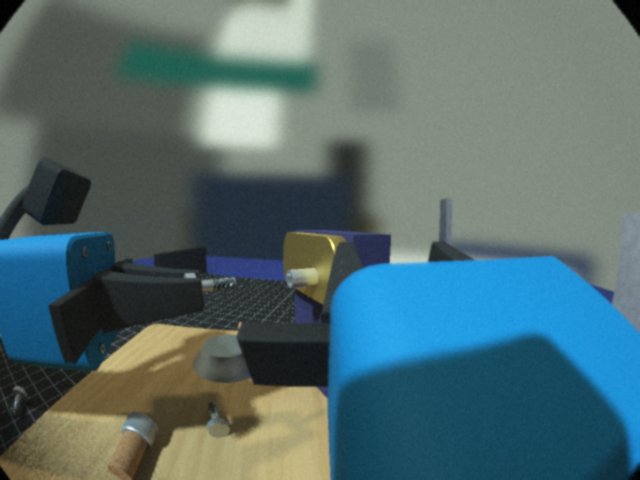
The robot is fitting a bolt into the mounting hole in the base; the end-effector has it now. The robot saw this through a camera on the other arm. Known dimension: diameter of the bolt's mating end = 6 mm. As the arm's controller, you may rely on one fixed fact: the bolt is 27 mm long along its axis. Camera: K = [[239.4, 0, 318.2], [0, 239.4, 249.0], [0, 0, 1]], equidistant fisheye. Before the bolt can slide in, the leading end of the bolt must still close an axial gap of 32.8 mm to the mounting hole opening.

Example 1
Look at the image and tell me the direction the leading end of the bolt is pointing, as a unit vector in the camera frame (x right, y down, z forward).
[0.76, -0.05, 0.65]
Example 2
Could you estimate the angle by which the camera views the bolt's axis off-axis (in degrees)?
71°
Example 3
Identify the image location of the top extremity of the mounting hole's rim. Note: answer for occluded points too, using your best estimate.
(288, 272)
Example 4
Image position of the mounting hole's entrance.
(289, 278)
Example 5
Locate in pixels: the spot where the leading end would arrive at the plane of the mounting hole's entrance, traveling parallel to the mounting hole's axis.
(289, 278)
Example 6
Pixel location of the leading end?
(234, 282)
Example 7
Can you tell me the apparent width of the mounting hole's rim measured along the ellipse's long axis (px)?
13 px
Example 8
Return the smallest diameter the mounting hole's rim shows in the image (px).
5 px
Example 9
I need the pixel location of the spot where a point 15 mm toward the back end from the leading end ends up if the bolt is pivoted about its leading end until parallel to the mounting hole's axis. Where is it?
(207, 284)
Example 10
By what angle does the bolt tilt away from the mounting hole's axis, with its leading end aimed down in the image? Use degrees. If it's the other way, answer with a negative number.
-3
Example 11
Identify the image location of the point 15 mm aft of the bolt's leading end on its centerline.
(208, 285)
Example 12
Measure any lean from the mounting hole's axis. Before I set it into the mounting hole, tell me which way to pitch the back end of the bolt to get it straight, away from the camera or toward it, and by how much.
Away from the camera by 11°
